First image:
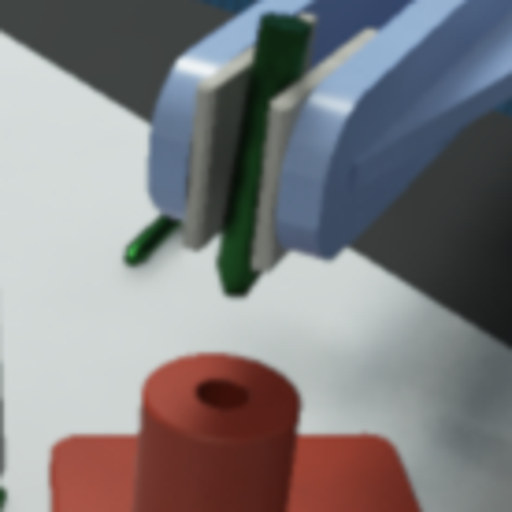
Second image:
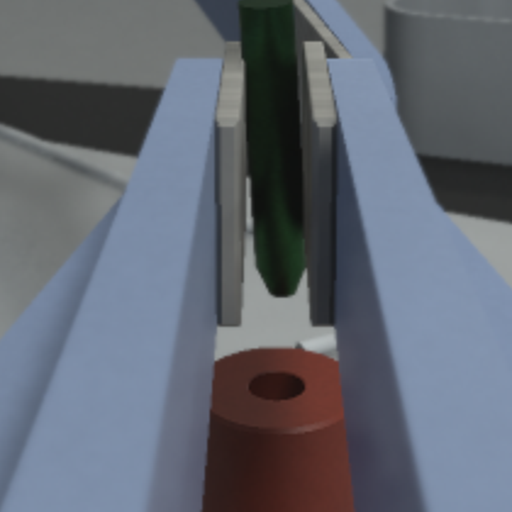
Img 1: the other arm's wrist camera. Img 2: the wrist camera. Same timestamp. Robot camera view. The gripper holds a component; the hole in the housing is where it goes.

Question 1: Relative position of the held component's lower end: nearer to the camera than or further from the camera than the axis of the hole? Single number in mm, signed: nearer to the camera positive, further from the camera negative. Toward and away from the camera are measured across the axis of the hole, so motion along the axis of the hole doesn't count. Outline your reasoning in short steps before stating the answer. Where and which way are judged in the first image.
The first image: tip at (234, 293), hole at (222, 393)
The second image: tip at (282, 291), hole at (276, 385)
Let g be the gap along the axis, d the offset away from the first image's camera, and s the offset to the right in the first image
s ≈ 0.1 mm
In the first image it looks 10.3 mm out along the axis: 0.84 g + 0.55 d = 10.3
In the second image it looks 8.8 mm out along the axis: 0.87 g - 0.45 d - 0.18 s = 8.8
Solving: g = 11.1 mm, d = 1.8 mm
Answer: -1.8
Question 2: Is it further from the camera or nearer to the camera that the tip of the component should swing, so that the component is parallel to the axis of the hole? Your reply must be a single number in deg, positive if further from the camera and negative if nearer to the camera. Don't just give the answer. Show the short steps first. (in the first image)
Tip at (234, 293)
20 mm back along its center line: (269, 111)
If it were straight, that would be at (254, 111)
The difference has a component of 1.7 px further from the camera
At about 3.89 px/mm, that's 1.7 / 3.89 = 0.4 mm
Its rear end leans asin(0.4 / 20) = 1° that way, so its tip points nearer to the camera
Answer: 1
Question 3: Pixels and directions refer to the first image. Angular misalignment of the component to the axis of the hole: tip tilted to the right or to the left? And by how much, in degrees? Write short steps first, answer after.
Tip at (234, 293)
20 mm back along its center line: (269, 111)
If it were straight, that would be at (254, 111)
The difference has a component of 14.3 px to the right
At about 10.45 px/mm, that's 14.3 / 10.45 = 1.4 mm
Its rear end leans asin(1.4 / 20) = 4° that way, so its tip points to the left
Answer: Left, 4°
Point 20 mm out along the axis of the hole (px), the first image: (241, 223)
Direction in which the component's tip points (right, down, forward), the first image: [-0.18, 0.87, 0.45]
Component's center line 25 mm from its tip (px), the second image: (268, 44)
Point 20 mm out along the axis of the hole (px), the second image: (277, 197)
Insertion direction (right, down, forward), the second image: [0.00, 0.97, 0.23]
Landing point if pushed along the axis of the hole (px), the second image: (282, 394)
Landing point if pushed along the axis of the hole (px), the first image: (224, 383)
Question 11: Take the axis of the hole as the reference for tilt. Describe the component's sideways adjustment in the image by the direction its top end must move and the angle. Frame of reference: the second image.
Right, 3°
